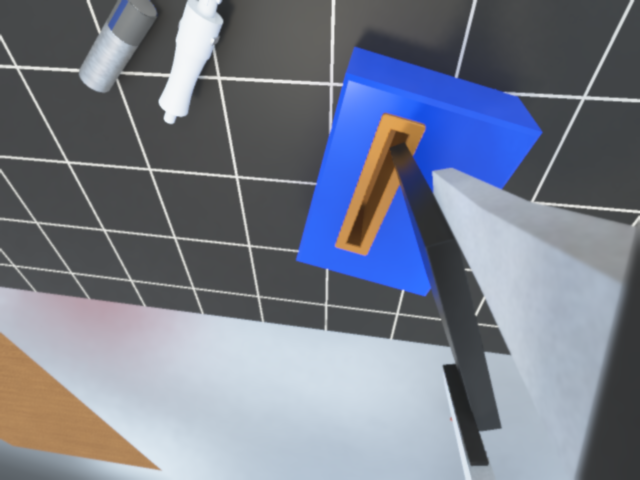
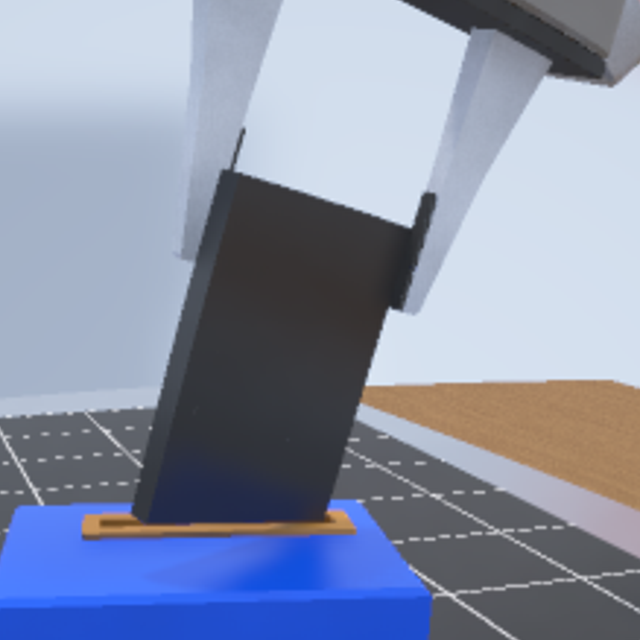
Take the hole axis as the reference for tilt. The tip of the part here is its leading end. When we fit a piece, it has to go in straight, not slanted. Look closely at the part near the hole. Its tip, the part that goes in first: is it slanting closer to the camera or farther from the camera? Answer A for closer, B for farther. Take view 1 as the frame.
B
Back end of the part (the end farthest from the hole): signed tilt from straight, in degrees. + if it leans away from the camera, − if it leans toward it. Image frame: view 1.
-13°
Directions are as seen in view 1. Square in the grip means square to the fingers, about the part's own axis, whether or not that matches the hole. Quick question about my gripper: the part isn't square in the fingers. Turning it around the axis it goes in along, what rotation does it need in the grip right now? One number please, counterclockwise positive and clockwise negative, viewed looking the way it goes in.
-10°
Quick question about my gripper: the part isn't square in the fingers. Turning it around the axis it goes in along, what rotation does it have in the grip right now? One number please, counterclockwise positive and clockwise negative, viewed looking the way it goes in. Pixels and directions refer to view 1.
10°
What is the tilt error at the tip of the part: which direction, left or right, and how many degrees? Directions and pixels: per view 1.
Left, 6°
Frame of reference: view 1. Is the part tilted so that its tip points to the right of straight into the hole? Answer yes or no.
no
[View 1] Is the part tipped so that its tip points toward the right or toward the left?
Its tip points toward the left.
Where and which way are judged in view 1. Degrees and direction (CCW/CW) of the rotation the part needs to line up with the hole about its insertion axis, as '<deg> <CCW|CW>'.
36 CW
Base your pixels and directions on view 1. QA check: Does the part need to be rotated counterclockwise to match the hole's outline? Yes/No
No
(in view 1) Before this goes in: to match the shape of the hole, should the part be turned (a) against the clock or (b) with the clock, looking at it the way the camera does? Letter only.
b
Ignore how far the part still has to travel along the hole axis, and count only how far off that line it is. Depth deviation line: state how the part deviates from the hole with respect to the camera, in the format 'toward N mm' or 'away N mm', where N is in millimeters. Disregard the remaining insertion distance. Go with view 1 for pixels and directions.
away 4.6 mm
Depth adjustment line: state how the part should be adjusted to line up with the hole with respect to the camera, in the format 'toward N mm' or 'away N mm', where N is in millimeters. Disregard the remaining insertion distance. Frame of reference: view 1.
toward 4.6 mm
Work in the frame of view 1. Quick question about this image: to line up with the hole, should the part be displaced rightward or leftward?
It should be displaced leftward.
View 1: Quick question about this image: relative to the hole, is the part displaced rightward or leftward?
It's displaced rightward.
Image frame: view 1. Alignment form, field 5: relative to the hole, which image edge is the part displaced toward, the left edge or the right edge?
Right edge
